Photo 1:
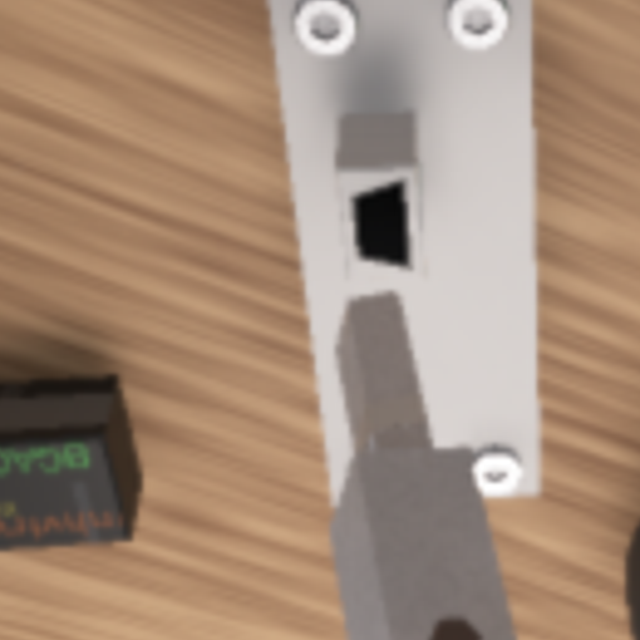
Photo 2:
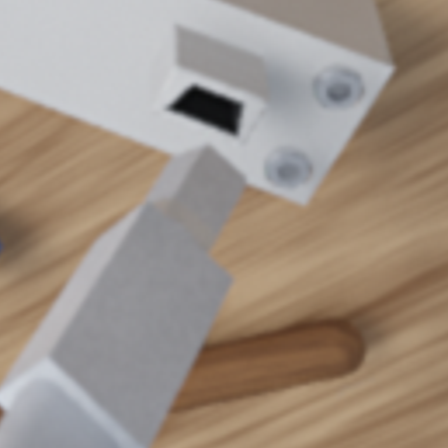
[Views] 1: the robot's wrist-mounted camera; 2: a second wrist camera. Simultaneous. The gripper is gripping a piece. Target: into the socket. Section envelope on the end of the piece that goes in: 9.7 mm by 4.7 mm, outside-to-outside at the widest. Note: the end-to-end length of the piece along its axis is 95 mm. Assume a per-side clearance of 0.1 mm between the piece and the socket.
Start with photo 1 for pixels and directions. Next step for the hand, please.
Tilt the piece's tail end 10° left and 18° to the near side, pivoting on its tip. Roll it 14° counterclockwise, as seen from its tail end. Move the piece 2 mm right. Then guide it straight in.
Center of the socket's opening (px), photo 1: [381, 226]
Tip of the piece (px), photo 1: [363, 318]
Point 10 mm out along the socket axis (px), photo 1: [381, 280]
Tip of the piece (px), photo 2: [217, 167]
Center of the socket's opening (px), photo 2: [209, 108]
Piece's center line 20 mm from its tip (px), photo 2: [160, 264]
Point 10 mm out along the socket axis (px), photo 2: [212, 151]
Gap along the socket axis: 16 mm
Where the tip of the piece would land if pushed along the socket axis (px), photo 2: [212, 97]
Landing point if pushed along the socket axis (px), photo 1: [365, 230]
